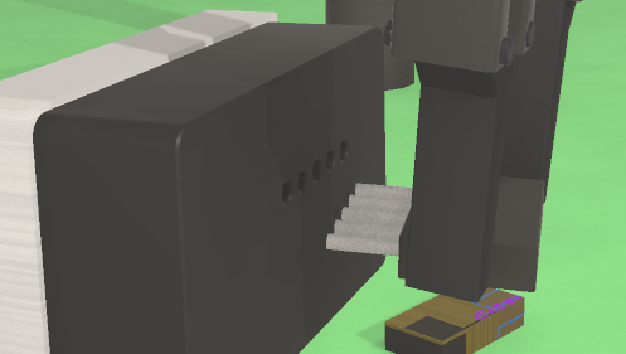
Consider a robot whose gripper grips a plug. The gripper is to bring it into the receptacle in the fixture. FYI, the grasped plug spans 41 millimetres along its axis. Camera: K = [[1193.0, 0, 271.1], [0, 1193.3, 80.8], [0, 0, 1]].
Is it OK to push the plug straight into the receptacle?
Not yet. Swing the plug's rear end 10° closer to the camera, pivoting on its leading end. Shift the plug 9 mm up in the image and 3 mm closer to the camera. Then slide it straight in.
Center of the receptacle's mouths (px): (317, 170)
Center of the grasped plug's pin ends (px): (343, 214)
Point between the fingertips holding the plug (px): (481, 239)
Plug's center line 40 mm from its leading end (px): (534, 231)
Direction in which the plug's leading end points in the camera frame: [-0.97, -0.06, 0.24]
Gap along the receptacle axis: 6 mm
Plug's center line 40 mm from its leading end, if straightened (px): (529, 235)
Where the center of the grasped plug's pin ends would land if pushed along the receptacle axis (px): (317, 211)
